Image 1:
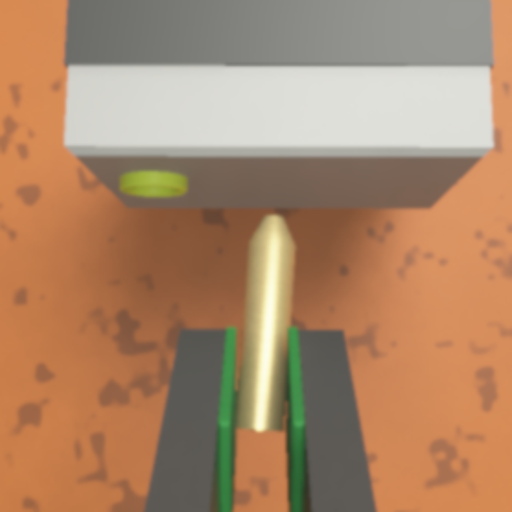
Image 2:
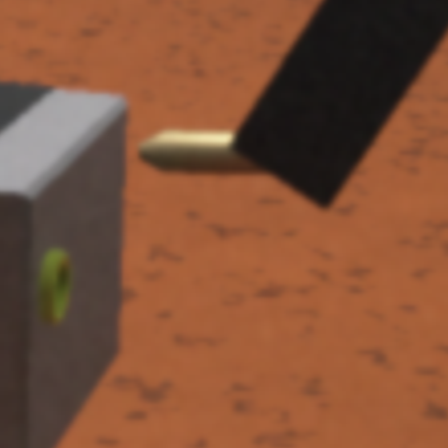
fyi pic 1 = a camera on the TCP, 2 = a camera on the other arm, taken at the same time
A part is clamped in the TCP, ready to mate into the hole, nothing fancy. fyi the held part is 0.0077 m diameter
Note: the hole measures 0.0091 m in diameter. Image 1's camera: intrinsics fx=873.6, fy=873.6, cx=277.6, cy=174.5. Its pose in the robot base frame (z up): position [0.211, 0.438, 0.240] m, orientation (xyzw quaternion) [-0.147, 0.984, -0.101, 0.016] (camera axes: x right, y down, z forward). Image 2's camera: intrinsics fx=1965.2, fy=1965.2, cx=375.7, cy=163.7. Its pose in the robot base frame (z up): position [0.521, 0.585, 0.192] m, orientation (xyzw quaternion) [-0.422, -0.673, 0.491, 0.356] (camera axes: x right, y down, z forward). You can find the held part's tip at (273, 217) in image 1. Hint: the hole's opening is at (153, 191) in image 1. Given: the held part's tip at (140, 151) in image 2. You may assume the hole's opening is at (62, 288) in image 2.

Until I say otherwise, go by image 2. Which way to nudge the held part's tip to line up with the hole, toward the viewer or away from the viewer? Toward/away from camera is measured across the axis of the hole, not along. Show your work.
Image 2: tip at (140, 151), hole at (62, 288)
Image 1: tip at (273, 217), hole at (153, 191)
Let g be the gap along the axis, d the offset away from image 2's camera, and s the offset downward in image 2
s ≈ -25.3 mm
In image 2 it looks 11.3 mm out along the axis: 0.97 g + 0.24 d + 0.01 s = 11.3
In image 1 it looks 19.8 mm across the axis (right is positive): 0.99 d - 0.16 s = 19.8
Solving: g = 8.0 mm, d = 15.9 mm
Answer: toward
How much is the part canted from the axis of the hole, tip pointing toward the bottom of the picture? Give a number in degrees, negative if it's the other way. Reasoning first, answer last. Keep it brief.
Tip at (140, 151)
10 mm back along its center line: (194, 152)
If it were straight, that would be at (194, 156)
The difference has a component of 3.7 px toward the top of the picture
At about 5.54 px/mm, that's 3.7 / 5.54 = 0.7 mm
Its back end leans asin(0.7 / 10) = 4° that way, so its tip points toward the bottom of the picture
Answer: +4
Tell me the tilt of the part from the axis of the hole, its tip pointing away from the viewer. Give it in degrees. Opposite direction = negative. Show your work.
If it were straight, the part would be seen about 78° from end-on
It's seen about 73° from end-on
Its back end leans 78 - 73 = 5° toward the viewer, so its tip points away from the viewer
Answer: +5
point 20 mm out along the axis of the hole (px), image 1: (150, 298)
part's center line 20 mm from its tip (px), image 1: (265, 340)
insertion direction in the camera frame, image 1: [0.00, -0.98, 0.20]
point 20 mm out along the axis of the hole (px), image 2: (175, 299)
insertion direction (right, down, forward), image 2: [-0.99, -0.09, 0.09]
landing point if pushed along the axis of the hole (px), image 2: (97, 147)
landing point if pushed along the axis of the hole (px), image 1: (274, 170)
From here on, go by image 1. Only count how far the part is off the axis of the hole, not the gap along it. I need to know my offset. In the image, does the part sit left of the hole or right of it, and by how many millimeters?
Right of it, 21.2 mm
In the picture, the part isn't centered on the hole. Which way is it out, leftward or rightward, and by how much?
Rightward, 21.2 mm
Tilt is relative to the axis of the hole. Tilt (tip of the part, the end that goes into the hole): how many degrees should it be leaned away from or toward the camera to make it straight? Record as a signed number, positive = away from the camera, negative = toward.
-5°
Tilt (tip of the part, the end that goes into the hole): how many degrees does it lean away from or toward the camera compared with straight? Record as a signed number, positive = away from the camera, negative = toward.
5°
